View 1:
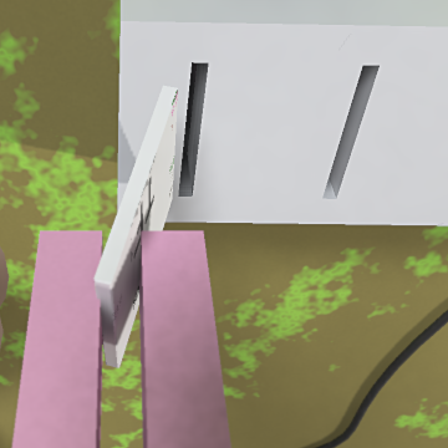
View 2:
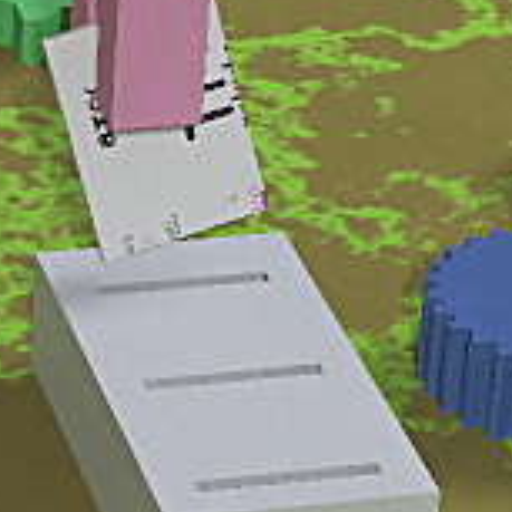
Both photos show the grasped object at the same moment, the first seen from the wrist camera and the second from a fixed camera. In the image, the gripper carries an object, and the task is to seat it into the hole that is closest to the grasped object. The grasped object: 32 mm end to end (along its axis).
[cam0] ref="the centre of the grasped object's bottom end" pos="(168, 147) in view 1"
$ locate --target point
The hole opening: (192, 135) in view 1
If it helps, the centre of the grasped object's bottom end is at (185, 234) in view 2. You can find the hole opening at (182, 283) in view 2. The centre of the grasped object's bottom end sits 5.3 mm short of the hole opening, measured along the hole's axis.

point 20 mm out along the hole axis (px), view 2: (191, 153)
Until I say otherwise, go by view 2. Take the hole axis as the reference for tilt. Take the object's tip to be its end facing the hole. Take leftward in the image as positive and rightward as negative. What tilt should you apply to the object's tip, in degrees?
18°
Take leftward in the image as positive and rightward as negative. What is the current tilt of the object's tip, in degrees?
-18°
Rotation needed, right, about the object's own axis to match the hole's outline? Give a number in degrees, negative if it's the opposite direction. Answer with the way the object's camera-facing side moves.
-1
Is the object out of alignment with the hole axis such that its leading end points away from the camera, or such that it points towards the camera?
towards
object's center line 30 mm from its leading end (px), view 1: (112, 316)
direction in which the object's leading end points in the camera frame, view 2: [0.25, 0.91, 0.33]
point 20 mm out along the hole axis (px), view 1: (202, 217)
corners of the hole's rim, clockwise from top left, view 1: (191, 62), (208, 62), (192, 196), (178, 196)
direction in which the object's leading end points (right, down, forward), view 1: [0.28, -0.84, 0.46]
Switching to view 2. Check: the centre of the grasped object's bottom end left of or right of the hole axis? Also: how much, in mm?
0 mm
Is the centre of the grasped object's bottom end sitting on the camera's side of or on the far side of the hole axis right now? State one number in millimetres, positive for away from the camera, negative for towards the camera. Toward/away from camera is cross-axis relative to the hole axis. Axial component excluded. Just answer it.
4
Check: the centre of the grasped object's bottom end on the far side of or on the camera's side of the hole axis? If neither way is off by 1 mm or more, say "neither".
far side
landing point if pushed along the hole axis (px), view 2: (183, 268)
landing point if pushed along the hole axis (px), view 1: (166, 127)
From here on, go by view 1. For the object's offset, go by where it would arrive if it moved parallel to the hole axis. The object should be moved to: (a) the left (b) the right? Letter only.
b
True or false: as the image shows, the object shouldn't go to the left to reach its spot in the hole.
True
